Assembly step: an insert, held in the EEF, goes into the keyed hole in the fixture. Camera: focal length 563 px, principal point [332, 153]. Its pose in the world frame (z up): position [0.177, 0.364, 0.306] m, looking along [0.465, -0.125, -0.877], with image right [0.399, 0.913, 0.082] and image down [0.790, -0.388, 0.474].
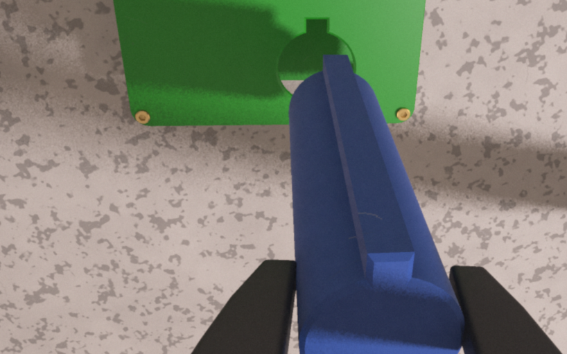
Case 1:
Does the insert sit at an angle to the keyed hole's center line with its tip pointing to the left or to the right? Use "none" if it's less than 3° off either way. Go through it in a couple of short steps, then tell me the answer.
Tip at [333, 110]
50 mm back along its center line: [347, 176]
If it were straight, that would be at [346, 176]
The difference has a component of 0.6 px to the right
At about 3.24 px/mm, that's 0.6 / 3.24 = 0.2 mm
Its rear end leans asin(0.2 / 50) = 0° that way
=> none

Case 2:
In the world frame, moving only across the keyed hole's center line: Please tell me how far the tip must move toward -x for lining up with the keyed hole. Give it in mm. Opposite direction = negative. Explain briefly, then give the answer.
Move to the right ≈ -4.0 mm, along [0.25, 0.97, 0.00]
Move further from the camera ≈ -1.4 mm, along [0.97, -0.25, 0.00]
x: -4.0 × 0.25 + -1.4 × 0.97 = -2.4 mm
=> 2.4

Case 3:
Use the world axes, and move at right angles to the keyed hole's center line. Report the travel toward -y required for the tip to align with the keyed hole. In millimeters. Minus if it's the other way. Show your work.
Move to the right ≈ -4.0 mm, along [0.25, 0.97, 0.00]
Move further from the camera ≈ -1.4 mm, along [0.97, -0.25, 0.00]
y: -4.0 × 0.97 + -1.4 × -0.25 = -3.5 mm
=> 3.5

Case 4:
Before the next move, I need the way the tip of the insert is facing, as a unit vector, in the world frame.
[0.00, 0.00, -1.00]

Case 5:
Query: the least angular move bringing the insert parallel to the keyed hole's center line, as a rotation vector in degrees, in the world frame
[0, 0, 0]

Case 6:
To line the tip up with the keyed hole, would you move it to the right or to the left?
Left

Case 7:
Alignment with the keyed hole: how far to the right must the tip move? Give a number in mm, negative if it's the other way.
-4.0

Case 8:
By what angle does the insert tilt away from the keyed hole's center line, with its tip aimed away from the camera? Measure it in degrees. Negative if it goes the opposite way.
0

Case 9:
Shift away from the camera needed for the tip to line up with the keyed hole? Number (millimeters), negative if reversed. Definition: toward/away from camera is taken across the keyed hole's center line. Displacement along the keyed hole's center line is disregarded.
-1.4

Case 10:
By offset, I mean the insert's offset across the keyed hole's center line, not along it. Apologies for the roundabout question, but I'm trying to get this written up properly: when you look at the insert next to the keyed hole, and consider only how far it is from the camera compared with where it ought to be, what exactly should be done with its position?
Move it closer to the camera
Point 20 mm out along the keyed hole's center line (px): [318, 85]
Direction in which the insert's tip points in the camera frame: [-0.09, -0.47, 0.88]
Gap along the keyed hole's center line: 44.3 mm
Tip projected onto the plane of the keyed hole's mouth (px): [325, 70]
